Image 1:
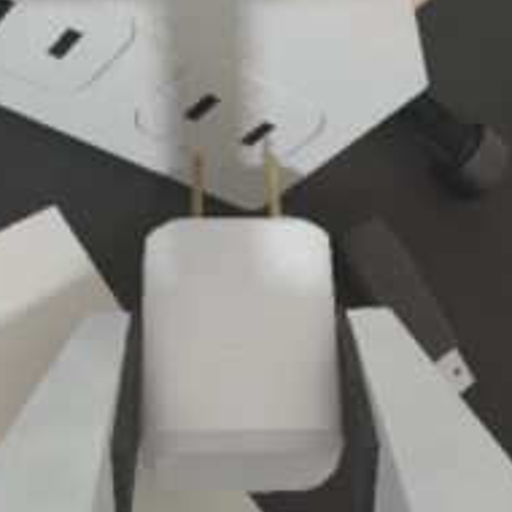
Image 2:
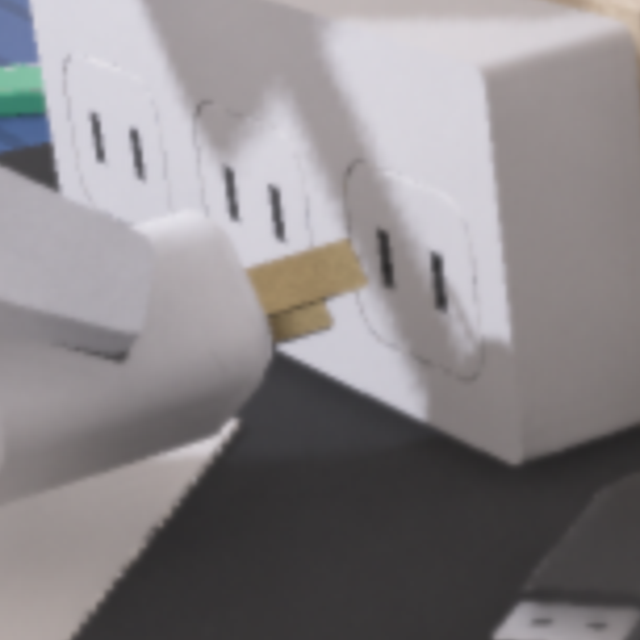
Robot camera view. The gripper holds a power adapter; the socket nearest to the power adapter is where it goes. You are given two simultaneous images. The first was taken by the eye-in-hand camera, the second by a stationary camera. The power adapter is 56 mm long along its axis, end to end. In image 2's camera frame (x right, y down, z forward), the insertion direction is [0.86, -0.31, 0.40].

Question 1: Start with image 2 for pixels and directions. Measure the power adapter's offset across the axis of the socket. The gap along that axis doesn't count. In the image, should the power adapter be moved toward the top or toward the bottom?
Bottom

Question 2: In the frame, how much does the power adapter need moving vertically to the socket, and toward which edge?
1 mm, toward the bottom edge
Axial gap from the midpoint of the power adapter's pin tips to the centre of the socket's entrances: 10 mm
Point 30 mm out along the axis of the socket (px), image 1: (232, 265)
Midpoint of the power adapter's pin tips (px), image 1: (234, 163)
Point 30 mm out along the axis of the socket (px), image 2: (199, 336)
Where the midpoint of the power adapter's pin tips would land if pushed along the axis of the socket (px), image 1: (233, 118)
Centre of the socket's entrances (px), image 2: (412, 270)

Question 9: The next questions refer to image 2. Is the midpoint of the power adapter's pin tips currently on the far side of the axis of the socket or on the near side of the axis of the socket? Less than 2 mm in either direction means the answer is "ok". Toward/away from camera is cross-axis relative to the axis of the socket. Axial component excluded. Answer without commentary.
ok

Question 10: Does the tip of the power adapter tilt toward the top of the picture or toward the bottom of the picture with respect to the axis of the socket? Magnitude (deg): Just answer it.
0°
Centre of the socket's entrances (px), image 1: (229, 121)
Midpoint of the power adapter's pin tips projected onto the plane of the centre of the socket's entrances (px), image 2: (410, 261)
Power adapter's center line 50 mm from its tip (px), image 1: (240, 437)

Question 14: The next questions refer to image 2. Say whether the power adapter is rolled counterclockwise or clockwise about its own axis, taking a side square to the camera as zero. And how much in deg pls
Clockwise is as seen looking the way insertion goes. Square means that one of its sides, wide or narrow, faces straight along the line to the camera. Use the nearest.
Counterclockwise, 16°
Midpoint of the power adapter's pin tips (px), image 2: (341, 283)

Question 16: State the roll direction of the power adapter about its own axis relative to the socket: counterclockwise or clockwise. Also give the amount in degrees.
Counterclockwise, 37°

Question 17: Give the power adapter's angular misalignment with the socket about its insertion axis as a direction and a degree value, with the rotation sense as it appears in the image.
anticlockwise 37 deg
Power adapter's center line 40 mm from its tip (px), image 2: (49, 372)
